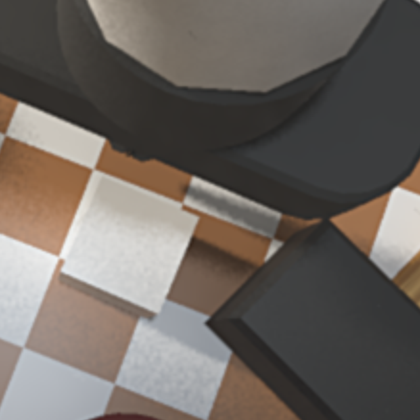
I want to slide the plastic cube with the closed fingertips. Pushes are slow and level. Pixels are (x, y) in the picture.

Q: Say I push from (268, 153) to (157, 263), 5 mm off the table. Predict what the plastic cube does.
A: It slides, and turns clockwise by about 20° (seen from above).
